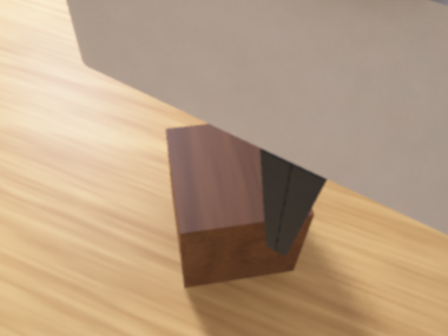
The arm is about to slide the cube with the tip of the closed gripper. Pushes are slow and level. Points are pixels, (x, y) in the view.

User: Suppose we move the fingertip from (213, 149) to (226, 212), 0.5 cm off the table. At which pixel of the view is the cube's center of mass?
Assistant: (232, 202)

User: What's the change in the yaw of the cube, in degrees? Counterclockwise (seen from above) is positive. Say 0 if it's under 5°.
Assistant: 0
